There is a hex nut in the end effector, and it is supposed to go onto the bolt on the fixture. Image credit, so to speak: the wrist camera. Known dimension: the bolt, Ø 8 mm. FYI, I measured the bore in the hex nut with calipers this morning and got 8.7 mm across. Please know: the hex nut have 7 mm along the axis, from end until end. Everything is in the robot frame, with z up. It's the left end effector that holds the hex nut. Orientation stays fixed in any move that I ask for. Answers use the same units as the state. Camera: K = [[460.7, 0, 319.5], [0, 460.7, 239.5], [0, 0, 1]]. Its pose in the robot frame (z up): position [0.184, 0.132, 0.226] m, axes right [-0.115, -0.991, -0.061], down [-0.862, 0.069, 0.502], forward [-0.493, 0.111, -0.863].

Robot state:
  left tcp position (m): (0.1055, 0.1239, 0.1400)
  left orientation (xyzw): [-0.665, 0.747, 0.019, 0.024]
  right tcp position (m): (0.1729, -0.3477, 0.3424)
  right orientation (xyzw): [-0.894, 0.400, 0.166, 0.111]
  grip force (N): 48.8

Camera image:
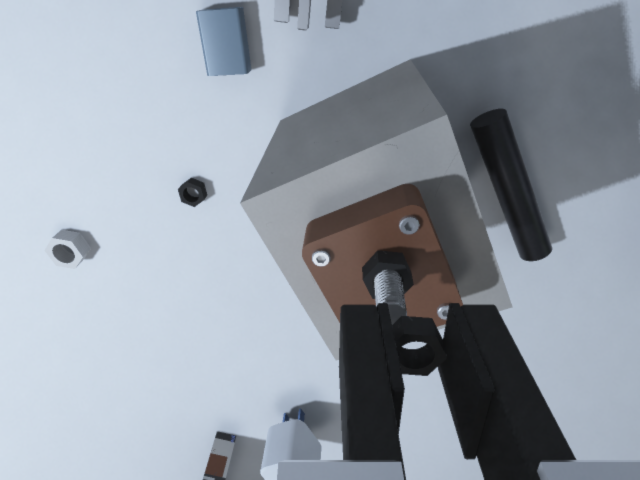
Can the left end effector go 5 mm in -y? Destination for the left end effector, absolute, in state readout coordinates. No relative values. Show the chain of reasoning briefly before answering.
Now at (0.1055, 0.1239, 0.1400)
Move by (0.0000, -0.0050, 0.0000)
x: 0.1055 + 0.0000 = 0.1055
y: 0.1239 - 0.0050 = 0.1189
z: 0.1400 + 0.0000 = 0.1400
So: (0.1055, 0.1189, 0.1400)
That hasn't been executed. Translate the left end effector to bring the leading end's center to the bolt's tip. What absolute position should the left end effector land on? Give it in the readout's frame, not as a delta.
(0.1075, 0.1285, 0.1341)
